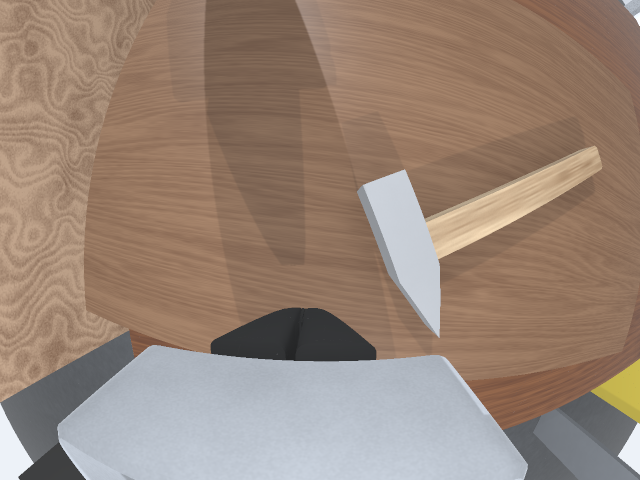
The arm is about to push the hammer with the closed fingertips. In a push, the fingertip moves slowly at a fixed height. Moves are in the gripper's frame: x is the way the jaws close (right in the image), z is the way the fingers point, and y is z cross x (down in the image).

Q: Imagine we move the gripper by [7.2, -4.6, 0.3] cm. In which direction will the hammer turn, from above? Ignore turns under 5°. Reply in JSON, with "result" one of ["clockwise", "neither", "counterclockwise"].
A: {"result": "neither"}

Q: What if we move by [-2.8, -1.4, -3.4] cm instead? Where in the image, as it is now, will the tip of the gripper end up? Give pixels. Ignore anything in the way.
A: [235, 318]

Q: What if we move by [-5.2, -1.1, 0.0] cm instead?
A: [214, 297]

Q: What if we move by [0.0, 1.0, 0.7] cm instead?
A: [305, 329]

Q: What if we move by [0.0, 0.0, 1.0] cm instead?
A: [305, 312]

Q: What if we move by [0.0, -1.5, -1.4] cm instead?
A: [302, 303]

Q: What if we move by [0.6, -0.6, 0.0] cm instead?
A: [315, 309]

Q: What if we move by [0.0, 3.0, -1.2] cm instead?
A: [304, 375]
